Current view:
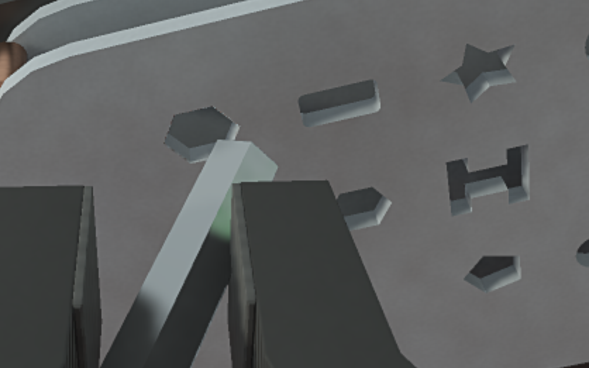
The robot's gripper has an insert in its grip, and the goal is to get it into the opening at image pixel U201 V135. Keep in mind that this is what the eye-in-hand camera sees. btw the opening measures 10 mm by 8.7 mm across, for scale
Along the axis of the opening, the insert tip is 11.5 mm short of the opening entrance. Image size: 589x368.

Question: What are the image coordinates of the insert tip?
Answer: (245, 160)
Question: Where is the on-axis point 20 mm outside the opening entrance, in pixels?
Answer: (216, 258)
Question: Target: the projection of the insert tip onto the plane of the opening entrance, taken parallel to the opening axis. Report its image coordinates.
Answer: (233, 96)
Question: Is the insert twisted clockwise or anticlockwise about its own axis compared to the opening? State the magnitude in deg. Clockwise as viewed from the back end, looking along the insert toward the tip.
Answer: 6.6 degrees anticlockwise
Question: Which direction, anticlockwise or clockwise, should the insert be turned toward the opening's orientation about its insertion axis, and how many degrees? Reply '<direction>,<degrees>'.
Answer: clockwise,6.6
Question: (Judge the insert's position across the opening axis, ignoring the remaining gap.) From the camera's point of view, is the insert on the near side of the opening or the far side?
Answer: The near side.
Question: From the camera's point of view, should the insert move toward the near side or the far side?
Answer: Toward the far side.
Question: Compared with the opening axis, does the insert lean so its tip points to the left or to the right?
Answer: Right
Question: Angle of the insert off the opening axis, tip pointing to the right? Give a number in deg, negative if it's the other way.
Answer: 28.5
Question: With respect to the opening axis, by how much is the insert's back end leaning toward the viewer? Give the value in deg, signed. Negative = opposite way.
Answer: -4.5
